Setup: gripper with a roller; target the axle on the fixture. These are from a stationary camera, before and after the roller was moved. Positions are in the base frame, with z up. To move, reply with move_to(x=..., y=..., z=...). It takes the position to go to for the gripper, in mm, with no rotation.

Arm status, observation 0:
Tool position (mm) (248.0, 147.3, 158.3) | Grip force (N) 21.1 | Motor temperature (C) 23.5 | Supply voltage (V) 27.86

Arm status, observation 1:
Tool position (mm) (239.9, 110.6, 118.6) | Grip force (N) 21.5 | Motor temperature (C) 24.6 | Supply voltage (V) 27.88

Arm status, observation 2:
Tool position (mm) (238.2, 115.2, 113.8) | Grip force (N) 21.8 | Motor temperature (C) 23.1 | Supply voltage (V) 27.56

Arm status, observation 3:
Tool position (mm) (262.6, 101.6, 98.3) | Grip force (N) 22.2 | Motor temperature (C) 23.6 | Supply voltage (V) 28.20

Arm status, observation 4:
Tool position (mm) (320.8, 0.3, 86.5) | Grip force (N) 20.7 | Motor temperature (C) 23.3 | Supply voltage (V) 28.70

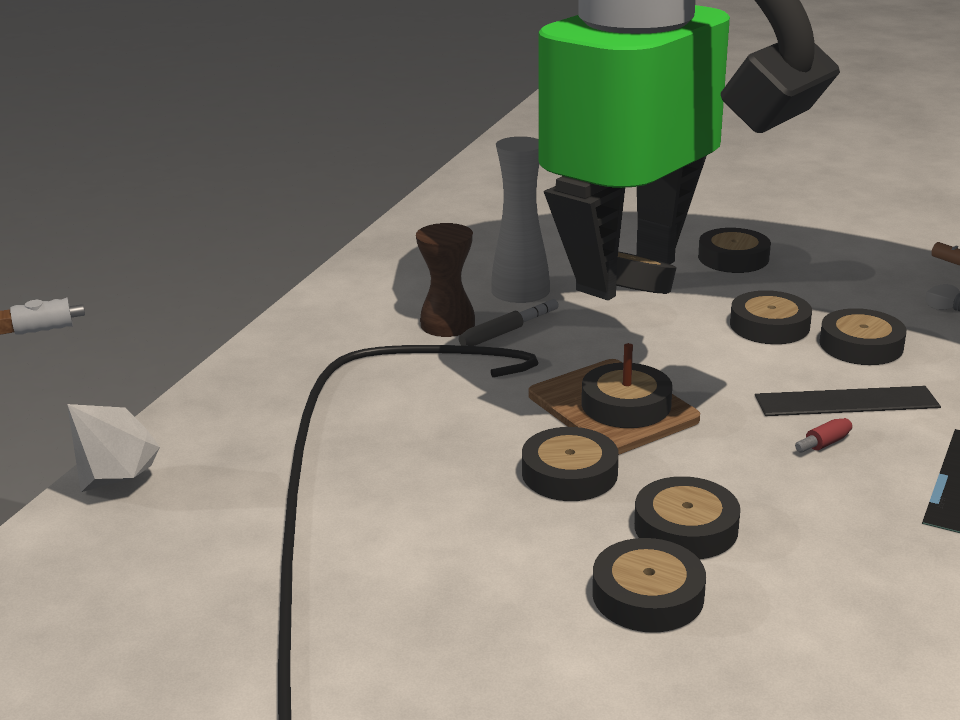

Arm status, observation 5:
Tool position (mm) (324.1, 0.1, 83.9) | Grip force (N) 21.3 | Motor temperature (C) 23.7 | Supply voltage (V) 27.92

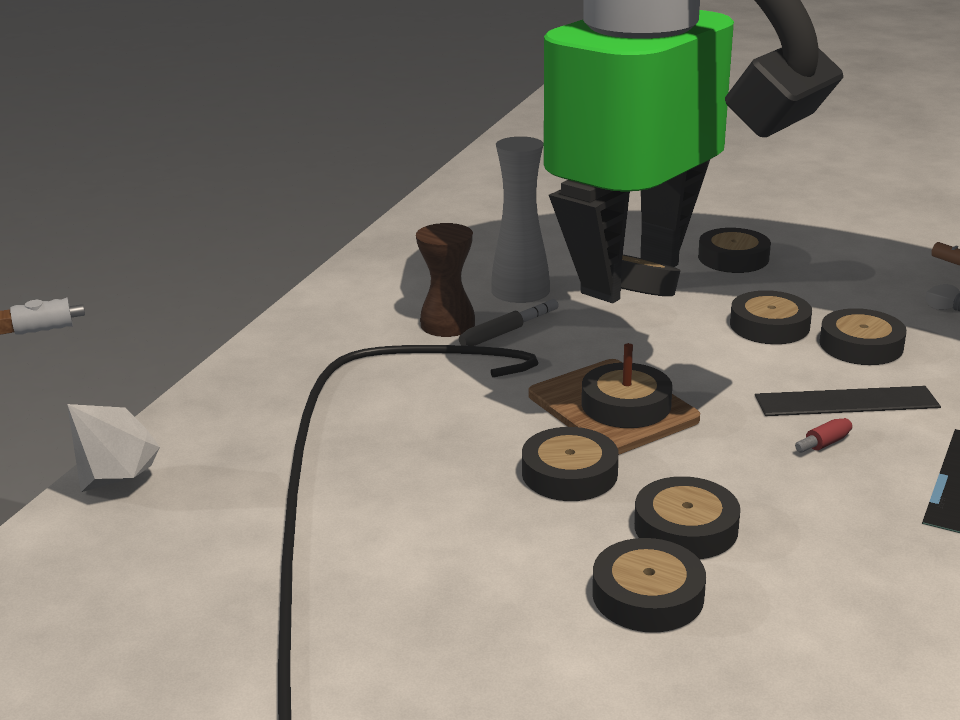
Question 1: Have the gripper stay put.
move_to(x=324.1, y=0.1, z=83.9)
